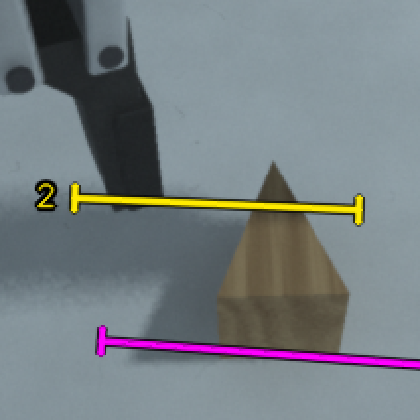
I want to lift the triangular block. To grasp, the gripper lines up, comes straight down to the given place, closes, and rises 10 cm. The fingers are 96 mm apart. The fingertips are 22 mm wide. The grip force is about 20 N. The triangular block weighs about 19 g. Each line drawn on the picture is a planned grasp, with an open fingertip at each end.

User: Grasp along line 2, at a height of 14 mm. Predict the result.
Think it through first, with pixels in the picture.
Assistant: Open fingertips: (74, 198) and (358, 209)
Way in: clear.
The fingers overlap it by 21 mm from their tips.
Width at the pads: 8 mm
Once gripped, the pads press on it about 20° from head-on.
Weight: about 19 g
Center of mass: (277, 278), 26 mm horizontally from the middle of where it's gripped
The pads can hold that.
Answer: It's held firmly, and lifts cleanly.
